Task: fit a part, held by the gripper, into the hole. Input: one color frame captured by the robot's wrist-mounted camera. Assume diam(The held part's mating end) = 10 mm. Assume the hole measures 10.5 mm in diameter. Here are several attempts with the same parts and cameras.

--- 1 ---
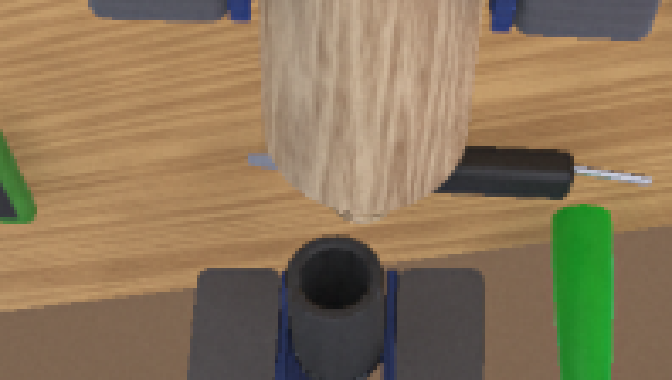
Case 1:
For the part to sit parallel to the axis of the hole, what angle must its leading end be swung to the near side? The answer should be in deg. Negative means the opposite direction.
6
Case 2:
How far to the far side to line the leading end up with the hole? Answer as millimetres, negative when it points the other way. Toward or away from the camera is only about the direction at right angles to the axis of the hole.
2.5
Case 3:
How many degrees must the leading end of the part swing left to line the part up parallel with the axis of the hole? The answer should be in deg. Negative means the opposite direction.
-2
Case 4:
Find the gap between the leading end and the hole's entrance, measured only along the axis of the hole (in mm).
27.6

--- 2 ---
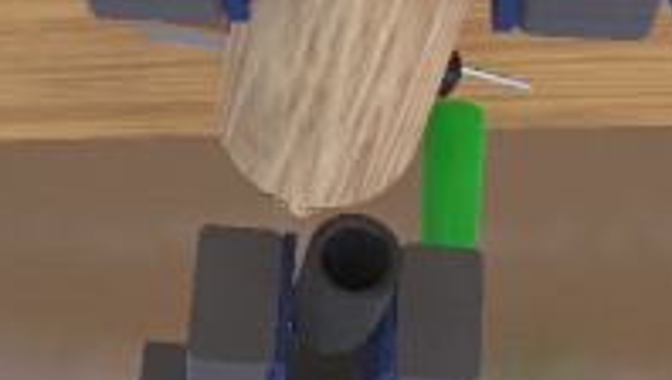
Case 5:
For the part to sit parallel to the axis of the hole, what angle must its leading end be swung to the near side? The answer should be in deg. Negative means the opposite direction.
0
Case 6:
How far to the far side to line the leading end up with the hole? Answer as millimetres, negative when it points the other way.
4.5
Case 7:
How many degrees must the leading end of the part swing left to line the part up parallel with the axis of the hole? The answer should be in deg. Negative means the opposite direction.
0
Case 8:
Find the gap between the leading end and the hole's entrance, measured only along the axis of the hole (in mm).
27.2

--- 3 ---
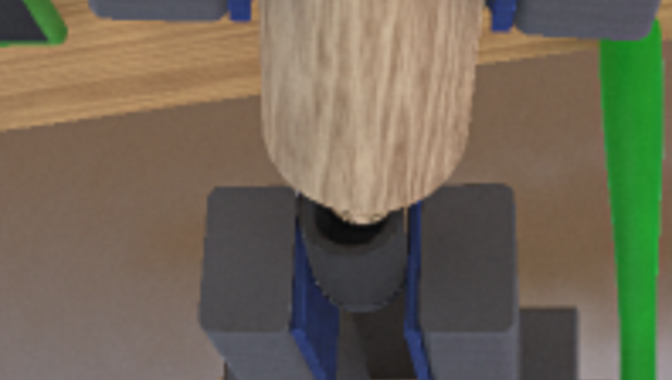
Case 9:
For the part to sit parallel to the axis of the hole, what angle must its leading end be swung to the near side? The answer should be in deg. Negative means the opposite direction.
-3
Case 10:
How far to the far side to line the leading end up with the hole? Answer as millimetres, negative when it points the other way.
1.3
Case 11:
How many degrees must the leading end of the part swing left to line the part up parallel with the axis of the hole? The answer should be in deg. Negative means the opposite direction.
-5
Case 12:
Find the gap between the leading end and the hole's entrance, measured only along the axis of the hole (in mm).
8.7

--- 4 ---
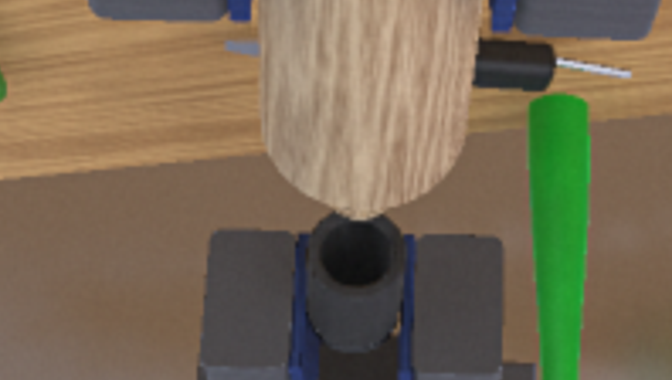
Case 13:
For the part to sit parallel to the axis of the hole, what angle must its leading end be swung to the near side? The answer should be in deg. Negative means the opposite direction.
0
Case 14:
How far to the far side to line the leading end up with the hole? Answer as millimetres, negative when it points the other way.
0.0
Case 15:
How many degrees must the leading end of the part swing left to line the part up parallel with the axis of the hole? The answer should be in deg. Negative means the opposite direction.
0
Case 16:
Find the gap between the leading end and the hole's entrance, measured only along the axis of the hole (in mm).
21.8

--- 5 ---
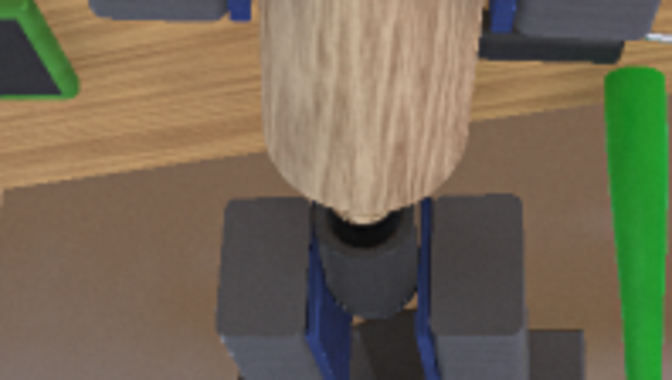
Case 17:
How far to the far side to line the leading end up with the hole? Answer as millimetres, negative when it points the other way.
4.0
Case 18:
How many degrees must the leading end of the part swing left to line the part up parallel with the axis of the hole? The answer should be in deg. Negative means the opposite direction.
-5
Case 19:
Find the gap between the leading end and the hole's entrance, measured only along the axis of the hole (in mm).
15.5

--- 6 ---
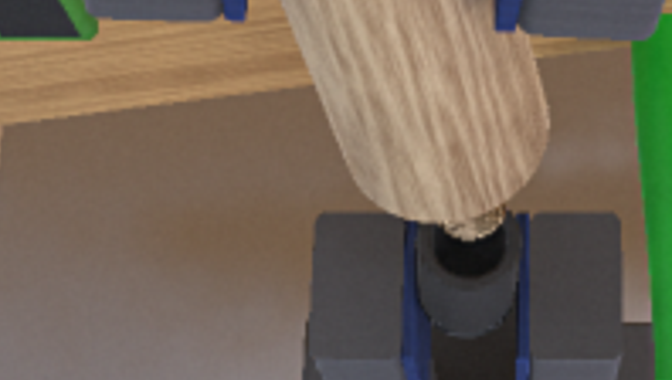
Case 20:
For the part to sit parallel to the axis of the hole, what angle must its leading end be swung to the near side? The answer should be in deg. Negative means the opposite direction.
-6
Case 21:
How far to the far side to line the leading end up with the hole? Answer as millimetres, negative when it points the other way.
0.0
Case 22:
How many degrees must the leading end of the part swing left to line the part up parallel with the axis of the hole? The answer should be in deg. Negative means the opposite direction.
10
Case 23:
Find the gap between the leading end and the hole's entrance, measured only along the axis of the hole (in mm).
12.9

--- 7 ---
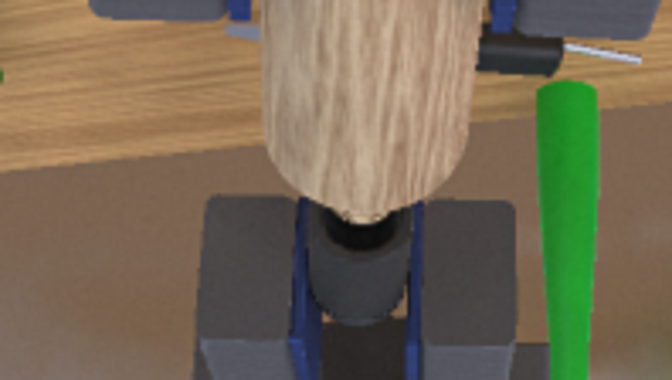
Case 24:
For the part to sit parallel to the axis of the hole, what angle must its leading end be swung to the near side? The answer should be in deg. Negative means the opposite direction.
0
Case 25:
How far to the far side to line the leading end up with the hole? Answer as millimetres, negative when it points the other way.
0.0
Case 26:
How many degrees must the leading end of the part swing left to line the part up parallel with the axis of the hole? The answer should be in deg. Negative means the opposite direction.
0
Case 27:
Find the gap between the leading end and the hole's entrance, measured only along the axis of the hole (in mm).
7.2
